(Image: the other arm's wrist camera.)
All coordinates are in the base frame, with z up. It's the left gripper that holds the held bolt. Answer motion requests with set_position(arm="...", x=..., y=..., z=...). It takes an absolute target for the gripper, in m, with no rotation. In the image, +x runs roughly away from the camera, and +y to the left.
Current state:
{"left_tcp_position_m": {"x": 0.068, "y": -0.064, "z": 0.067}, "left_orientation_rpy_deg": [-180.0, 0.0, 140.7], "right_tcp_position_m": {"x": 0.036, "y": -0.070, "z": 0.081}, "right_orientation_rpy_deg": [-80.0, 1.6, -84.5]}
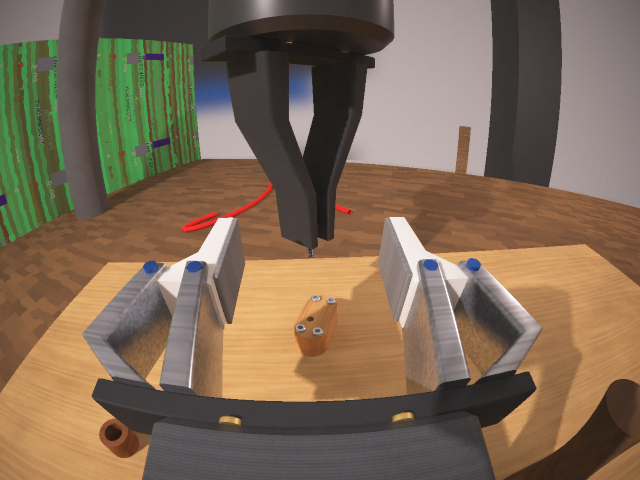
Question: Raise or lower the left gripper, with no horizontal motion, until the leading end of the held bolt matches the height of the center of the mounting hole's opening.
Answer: set_position(arm="left", x=0.068, y=-0.064, z=0.027)
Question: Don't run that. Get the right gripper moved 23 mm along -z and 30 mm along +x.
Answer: set_position(arm="right", x=0.066, y=-0.070, z=0.058)
